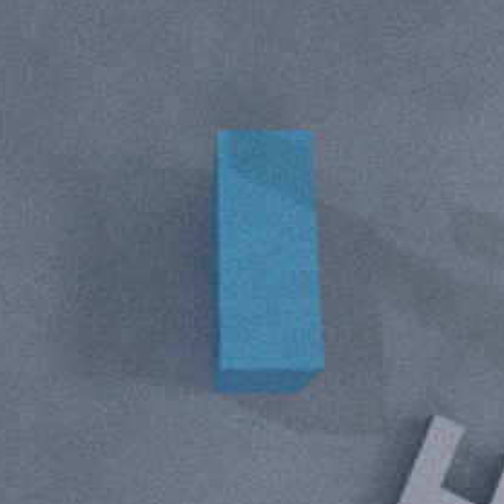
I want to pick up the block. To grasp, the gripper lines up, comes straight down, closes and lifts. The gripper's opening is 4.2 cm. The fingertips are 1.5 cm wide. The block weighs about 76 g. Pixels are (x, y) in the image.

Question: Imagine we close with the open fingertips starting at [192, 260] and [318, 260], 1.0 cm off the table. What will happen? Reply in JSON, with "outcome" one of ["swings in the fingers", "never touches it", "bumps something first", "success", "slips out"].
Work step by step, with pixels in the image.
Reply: Way in: clear.
The fingers overlap it by 3.1 cm from their tips.
Width at the pads: 2.7 cm
Once gripped, the pads press on it head-on.
Weight: about 76 g
Center of mass: [260, 268], 0.6 cm horizontally from the middle of where it's gripped
The pads can hold that.
Answer: {"outcome": "success"}
